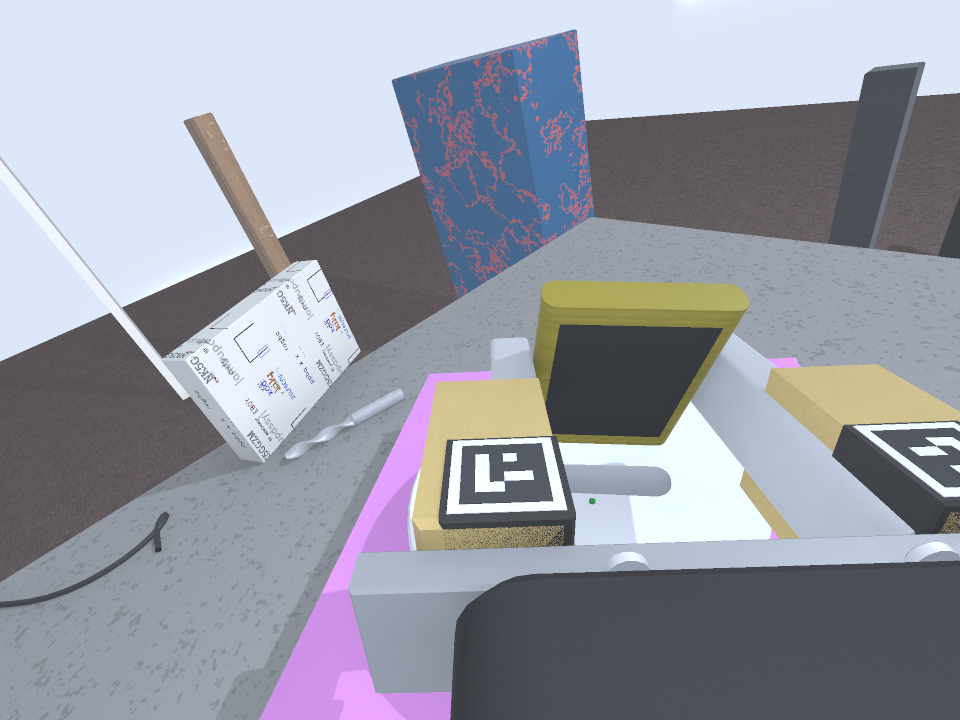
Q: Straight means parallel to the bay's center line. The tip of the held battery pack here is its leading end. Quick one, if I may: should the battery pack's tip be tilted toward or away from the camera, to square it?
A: Toward

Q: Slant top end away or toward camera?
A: away

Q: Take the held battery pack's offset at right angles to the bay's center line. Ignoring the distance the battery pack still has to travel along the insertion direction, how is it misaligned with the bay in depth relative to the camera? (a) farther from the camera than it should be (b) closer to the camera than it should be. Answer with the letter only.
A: a

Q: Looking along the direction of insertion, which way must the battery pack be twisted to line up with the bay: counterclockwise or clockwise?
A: clockwise

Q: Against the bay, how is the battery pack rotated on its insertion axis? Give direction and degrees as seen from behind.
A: Anticlockwise 9°

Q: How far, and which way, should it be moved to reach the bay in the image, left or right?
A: 2.3 mm left

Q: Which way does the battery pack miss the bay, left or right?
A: right

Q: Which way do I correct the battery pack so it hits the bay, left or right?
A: left

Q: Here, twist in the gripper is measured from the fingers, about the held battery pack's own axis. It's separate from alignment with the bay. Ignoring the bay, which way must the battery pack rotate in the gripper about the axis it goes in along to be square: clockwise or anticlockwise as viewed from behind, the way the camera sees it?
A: anticlockwise

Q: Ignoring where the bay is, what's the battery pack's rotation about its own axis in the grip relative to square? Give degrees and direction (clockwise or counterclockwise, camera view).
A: 3° clockwise

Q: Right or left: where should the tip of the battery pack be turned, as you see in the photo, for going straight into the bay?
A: right

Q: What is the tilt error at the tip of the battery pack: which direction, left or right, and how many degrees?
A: Left, 14°

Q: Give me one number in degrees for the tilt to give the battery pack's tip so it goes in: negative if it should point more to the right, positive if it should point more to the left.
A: -14°
